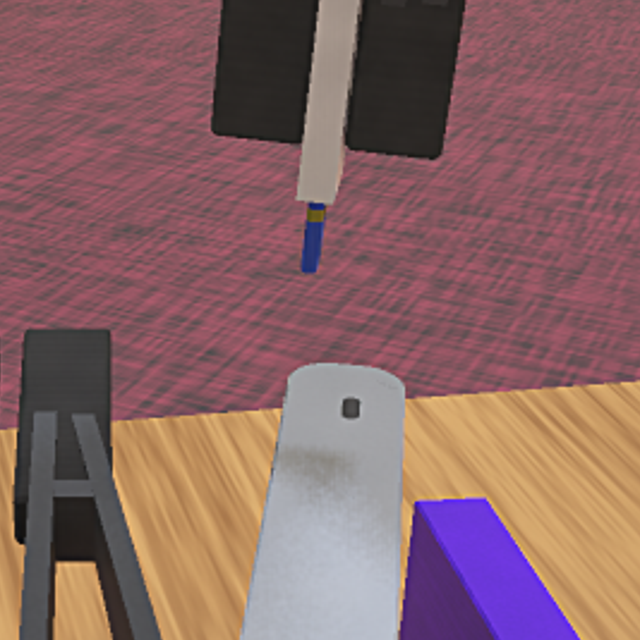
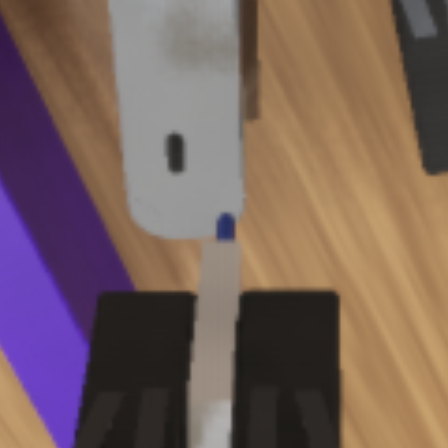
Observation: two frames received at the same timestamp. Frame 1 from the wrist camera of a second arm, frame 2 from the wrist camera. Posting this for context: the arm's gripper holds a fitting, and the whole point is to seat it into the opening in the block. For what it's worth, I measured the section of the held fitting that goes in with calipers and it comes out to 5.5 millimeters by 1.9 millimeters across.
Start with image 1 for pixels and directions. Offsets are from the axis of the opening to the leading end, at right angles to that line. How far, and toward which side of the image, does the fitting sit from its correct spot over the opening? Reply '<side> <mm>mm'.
left 6.0mm

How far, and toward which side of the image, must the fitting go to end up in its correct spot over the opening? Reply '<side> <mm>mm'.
right 6.0mm

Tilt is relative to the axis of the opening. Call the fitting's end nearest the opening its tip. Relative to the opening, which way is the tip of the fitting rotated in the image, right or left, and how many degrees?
Left, 3 degrees
